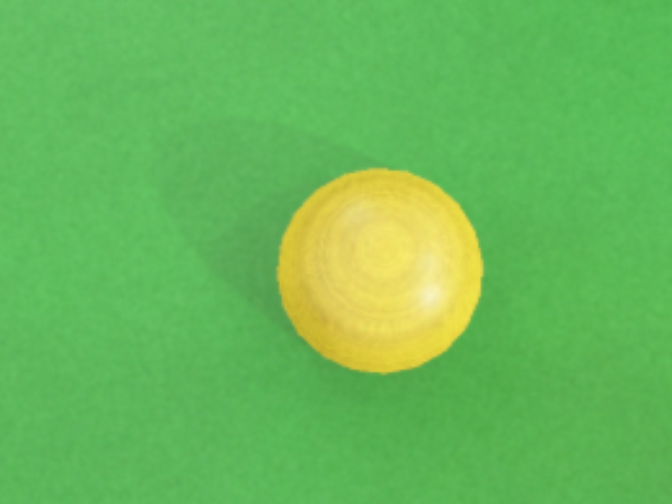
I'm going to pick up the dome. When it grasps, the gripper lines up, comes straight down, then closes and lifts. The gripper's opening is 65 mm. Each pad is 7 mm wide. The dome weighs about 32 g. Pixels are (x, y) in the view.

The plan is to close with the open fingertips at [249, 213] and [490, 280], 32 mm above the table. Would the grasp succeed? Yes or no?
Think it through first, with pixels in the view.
Way in: clear.
Between the pads: nothing. They close 2 mm short of it.
Answer: No
